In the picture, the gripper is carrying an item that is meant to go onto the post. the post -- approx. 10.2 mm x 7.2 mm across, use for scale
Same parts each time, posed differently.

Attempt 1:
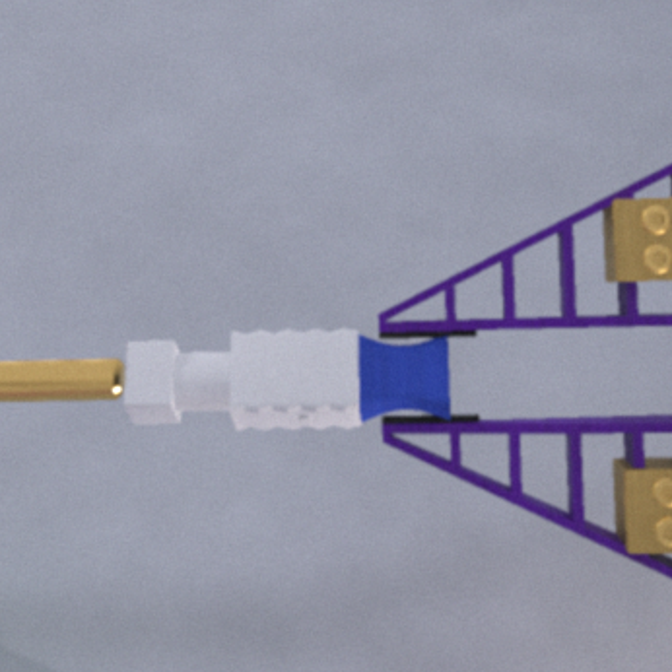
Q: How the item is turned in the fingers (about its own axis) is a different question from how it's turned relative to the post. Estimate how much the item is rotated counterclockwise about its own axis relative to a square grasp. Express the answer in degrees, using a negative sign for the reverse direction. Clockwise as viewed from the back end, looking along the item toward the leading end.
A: -23

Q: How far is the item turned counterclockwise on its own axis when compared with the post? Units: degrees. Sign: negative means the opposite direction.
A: 27

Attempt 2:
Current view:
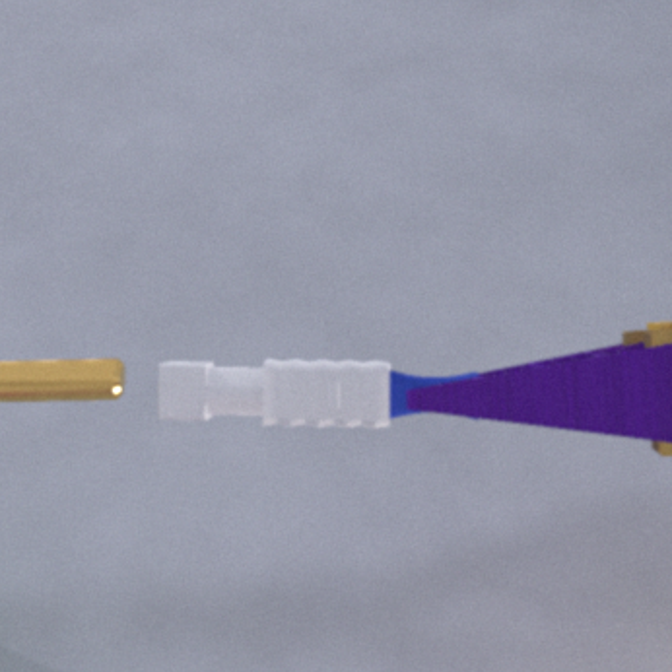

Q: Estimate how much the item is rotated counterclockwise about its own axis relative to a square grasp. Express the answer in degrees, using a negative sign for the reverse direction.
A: 1

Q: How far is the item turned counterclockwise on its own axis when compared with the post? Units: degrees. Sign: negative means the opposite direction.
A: -40

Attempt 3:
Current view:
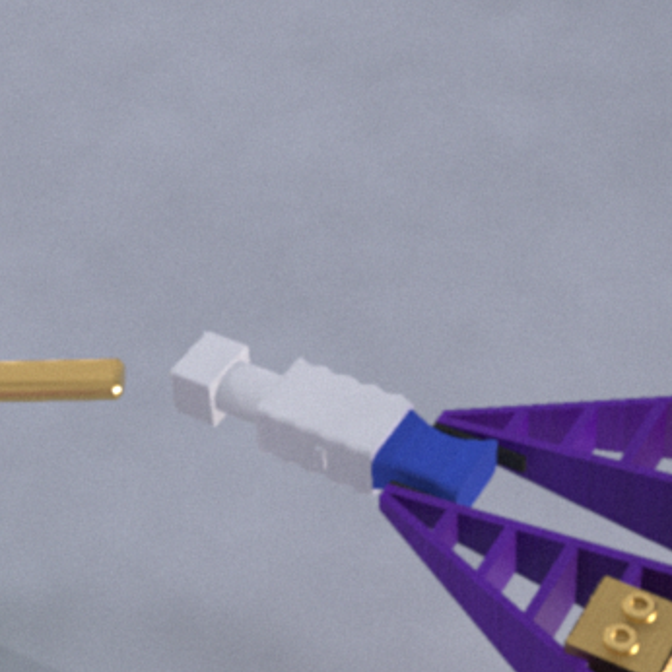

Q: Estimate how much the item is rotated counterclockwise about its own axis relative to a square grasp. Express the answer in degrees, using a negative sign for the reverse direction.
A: 0

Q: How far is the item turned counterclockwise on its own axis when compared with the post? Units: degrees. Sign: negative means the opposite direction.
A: 0

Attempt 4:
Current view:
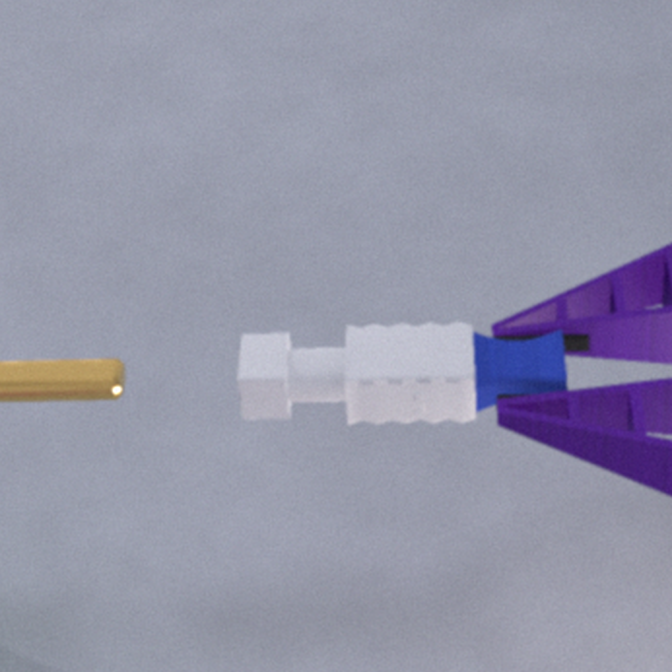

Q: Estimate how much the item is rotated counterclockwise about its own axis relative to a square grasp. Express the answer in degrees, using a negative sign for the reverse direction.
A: 0

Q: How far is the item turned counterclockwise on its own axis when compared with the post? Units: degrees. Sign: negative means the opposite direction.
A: 0
